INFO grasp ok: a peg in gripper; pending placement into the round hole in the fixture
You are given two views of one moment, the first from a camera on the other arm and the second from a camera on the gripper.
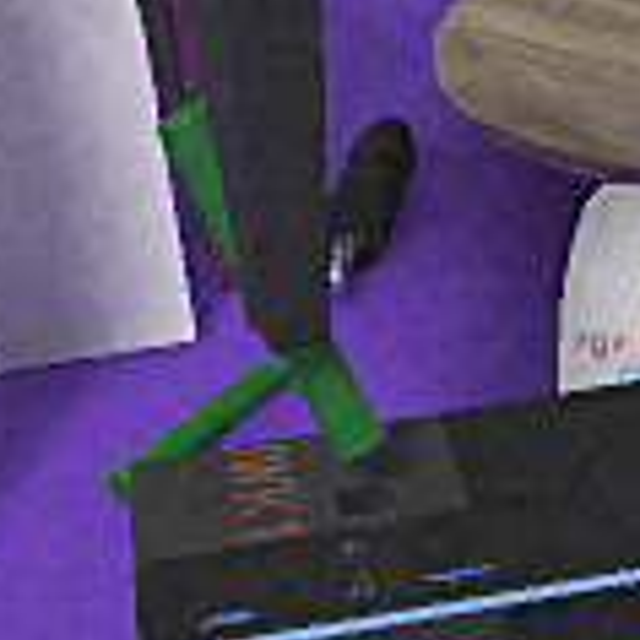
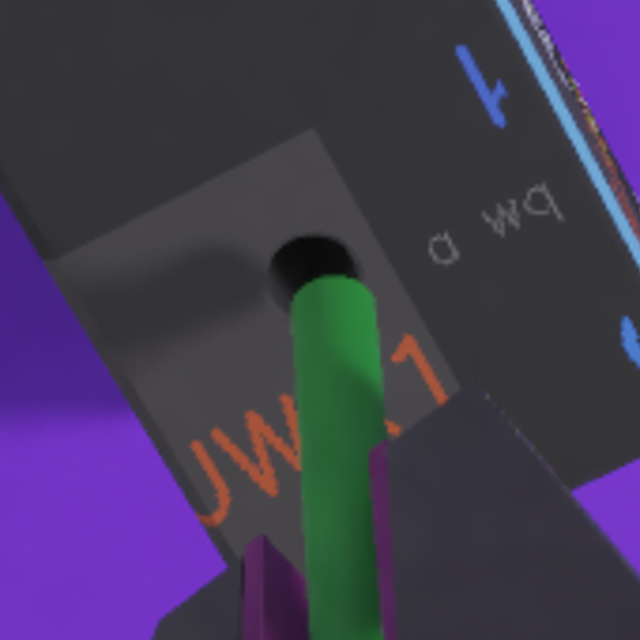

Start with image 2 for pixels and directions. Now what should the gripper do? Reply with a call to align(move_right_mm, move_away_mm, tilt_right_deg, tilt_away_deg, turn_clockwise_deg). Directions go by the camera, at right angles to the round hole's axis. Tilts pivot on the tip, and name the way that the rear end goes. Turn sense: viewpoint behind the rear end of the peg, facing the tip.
align(-1.1, 0.7, -1, -20, 0)
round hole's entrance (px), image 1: (365, 496)
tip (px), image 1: (361, 448)
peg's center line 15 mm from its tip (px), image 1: (273, 284)
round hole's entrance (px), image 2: (311, 280)
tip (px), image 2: (332, 303)
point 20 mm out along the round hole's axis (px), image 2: (318, 441)
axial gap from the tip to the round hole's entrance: 5.1 mm
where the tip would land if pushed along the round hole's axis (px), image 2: (330, 267)
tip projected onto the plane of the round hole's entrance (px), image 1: (369, 504)
